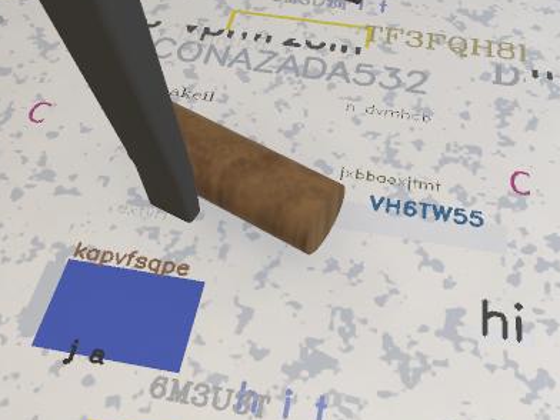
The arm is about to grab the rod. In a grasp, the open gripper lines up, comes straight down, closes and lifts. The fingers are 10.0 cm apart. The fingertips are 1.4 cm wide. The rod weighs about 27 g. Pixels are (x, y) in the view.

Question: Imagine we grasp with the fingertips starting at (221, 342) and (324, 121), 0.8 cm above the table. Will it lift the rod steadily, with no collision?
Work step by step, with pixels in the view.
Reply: Way in: clear.
The fingers overlap it by 1.9 cm from their tips.
Width at the pads: 3.0 cm
Once gripped, the pads press on it about 10° from head-on.
Weight: about 27 g
Center of mass: (233, 172), 2.2 cm horizontally from the middle of where it's gripped
The pads can hold that.
Answer: Yes.
